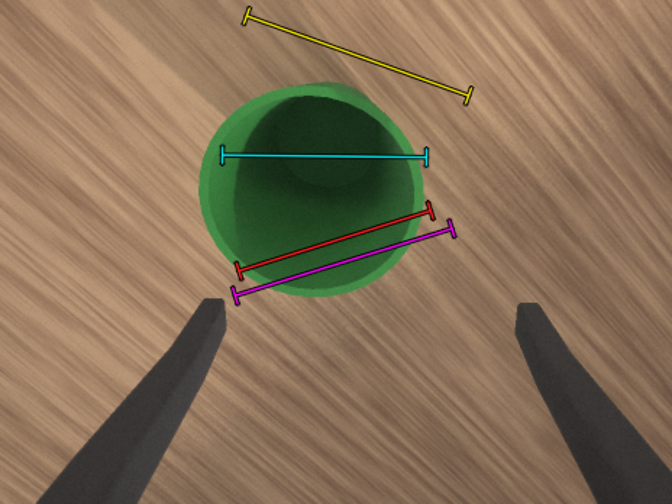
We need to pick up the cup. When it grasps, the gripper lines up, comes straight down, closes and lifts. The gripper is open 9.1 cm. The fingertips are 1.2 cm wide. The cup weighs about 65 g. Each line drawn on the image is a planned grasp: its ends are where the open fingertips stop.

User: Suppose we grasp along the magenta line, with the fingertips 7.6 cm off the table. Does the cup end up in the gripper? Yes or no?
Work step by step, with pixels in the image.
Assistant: Open fingertips: (235, 295) and (451, 228)
Way in: clear.
The fingers overlap it by 0.8 cm from their tips.
They meet a corner or a slope.
That's too steep for friction to hold.
Answer: No
